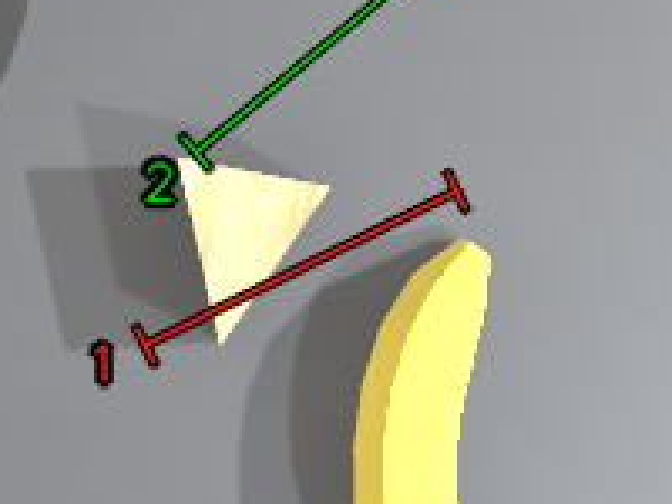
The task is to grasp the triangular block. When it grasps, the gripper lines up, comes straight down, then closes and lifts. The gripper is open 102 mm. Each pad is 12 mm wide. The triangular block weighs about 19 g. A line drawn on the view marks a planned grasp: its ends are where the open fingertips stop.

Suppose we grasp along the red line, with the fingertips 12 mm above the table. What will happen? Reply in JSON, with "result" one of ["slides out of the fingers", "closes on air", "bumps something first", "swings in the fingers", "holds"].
{"result": "holds"}
